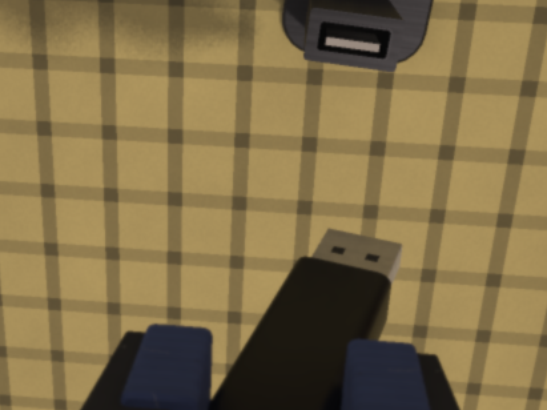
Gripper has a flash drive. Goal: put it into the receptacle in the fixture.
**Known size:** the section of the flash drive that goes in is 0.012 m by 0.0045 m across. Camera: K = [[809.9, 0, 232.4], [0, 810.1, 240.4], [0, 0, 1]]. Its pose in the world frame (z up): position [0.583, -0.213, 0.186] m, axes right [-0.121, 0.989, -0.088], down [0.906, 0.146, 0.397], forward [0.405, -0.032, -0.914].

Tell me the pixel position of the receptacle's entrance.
(353, 40)
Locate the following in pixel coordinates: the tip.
(363, 246)
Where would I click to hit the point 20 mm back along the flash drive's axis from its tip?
(326, 321)
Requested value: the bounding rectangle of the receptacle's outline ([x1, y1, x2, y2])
[316, 21, 391, 59]
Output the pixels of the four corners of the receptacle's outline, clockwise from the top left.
(321, 21), (391, 30), (385, 59), (316, 49)
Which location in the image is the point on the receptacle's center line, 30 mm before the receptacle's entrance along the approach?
(363, 75)
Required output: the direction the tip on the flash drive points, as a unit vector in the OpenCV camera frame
[0.39, -0.51, 0.77]
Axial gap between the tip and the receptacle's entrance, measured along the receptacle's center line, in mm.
Unclear when looking along the axis: roughly 25 to 41 mm. A side view would settle it.
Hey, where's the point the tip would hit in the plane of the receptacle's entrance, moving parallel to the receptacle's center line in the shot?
(354, 183)
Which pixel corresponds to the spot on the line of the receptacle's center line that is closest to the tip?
(363, 76)
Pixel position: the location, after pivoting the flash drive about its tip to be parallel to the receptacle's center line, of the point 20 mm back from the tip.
(372, 306)
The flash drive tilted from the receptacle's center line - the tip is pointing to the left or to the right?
right
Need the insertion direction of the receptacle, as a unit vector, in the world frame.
[0.00, 0.00, -1.00]
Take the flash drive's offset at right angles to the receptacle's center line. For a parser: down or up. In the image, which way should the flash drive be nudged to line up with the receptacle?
up
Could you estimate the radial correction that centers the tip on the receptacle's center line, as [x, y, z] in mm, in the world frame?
[-26.5, -5.0, 0.0]
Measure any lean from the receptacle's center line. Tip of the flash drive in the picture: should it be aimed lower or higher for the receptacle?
lower
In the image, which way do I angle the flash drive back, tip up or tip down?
Tip down
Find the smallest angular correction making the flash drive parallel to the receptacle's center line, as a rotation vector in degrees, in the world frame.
[-17, -12, 0]
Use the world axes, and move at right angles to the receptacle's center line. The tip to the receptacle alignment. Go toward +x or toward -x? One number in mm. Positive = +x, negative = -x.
-27
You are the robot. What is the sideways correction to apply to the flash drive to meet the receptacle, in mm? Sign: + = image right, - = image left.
-2 mm
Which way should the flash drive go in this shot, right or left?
It should go left.
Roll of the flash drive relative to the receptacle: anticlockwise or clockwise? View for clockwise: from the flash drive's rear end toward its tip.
anticlockwise
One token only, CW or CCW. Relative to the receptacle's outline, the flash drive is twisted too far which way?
CCW
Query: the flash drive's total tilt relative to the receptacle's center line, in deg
20
